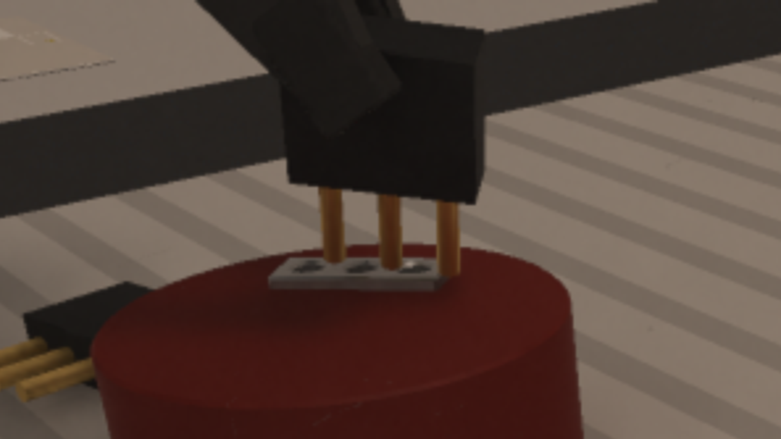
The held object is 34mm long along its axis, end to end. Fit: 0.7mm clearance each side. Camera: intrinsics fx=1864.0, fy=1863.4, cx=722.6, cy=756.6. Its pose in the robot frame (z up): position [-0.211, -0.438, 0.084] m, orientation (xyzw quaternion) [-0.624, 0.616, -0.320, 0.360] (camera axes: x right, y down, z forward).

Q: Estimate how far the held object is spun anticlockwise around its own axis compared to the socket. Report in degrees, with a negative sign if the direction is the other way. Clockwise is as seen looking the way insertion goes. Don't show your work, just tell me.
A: 7

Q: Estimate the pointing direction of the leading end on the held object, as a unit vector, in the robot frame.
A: [0.26, 0.15, -0.95]

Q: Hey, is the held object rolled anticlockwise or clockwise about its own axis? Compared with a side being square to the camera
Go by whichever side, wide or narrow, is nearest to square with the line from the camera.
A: clockwise

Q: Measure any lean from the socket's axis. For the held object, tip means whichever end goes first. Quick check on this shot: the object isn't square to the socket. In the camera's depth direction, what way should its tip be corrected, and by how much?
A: Toward the camera, 17°

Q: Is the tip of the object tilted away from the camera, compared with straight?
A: Yes

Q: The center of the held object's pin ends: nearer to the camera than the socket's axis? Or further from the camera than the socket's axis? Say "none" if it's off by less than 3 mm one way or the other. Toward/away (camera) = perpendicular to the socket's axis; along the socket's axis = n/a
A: nearer

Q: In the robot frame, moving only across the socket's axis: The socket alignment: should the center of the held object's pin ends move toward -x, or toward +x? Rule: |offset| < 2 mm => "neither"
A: +x

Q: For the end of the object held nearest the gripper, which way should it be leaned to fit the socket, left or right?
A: left

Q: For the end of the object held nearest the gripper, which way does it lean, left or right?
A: right

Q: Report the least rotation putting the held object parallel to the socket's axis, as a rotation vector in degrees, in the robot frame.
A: [-9, 15, 0]

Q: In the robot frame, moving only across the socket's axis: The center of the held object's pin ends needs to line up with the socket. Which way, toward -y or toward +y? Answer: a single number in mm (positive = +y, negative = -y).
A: 5.6
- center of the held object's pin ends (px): (391,263)
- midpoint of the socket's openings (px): (361,267)
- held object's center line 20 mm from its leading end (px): (386,133)
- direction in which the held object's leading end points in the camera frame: [-0.10, 0.66, 0.74]
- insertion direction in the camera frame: [0.04, 0.84, 0.54]
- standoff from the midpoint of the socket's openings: 1.8 mm
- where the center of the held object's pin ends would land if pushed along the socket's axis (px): (393,276)
